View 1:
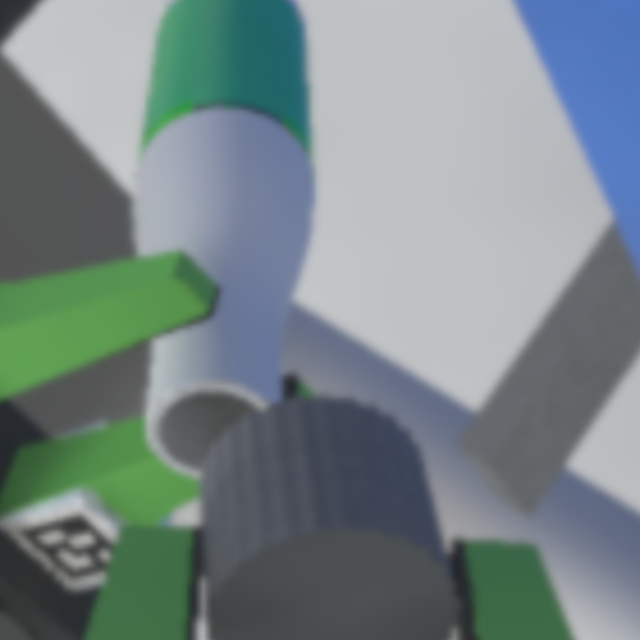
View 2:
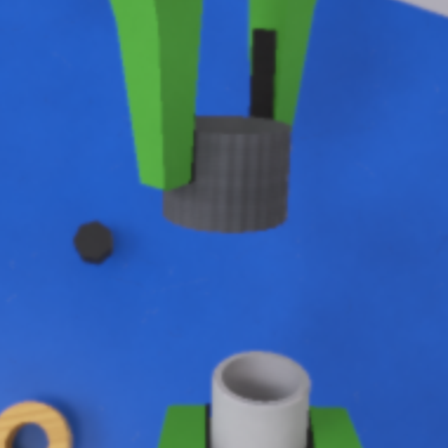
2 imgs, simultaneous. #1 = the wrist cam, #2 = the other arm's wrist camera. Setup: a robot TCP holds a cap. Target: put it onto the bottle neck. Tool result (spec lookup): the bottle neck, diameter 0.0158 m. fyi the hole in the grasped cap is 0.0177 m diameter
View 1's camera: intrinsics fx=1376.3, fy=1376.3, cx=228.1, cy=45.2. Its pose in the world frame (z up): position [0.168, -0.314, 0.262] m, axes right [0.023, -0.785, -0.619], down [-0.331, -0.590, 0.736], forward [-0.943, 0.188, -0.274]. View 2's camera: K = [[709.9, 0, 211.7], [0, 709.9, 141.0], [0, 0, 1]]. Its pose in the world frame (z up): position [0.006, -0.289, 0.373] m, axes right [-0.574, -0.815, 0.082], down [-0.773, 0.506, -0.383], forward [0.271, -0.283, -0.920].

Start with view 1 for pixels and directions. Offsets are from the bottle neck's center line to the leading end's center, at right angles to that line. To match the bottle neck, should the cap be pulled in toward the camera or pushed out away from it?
Pushed out
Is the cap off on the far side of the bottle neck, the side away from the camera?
No
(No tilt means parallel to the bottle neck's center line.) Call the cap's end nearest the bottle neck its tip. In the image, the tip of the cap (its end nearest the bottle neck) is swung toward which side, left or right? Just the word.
left
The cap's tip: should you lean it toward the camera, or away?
toward
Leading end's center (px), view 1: (311, 483)
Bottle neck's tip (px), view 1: (213, 432)
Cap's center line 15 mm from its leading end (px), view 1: (330, 609)
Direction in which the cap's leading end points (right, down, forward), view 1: [-0.06, -0.45, 0.89]
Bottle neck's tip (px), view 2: (261, 377)
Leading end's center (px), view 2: (224, 214)
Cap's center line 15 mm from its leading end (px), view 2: (227, 131)
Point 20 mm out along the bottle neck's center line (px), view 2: (266, 264)
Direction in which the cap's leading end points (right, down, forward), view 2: [-0.03, 0.98, 0.17]
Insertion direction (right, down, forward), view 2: [-0.02, 0.97, 0.26]
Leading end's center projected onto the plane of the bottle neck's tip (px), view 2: (221, 323)
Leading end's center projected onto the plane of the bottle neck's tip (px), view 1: (306, 335)
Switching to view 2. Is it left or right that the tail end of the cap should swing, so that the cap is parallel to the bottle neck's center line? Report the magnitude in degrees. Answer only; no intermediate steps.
Left, 0.3°
